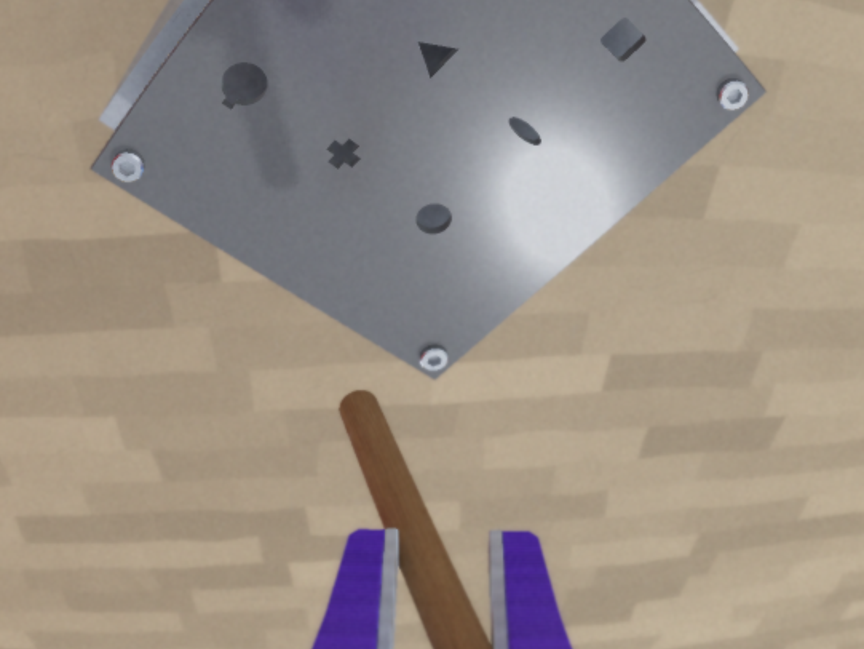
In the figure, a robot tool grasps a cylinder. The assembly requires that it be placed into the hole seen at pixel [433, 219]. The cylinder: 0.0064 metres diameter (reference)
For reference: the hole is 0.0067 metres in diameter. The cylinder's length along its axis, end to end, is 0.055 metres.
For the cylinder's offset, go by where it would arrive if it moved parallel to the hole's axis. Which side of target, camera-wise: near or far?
Far.
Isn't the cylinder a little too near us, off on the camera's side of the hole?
No
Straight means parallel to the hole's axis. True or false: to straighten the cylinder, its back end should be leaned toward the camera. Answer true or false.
false
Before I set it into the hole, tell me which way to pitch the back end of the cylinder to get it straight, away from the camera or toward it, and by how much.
Away from the camera by 8.9°
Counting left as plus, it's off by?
16.6 mm
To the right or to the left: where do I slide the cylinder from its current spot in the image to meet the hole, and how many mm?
To the right, 16.6 mm
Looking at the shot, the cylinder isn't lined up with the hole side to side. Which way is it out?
Left
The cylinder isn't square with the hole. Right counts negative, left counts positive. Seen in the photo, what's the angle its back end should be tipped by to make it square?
12.1°
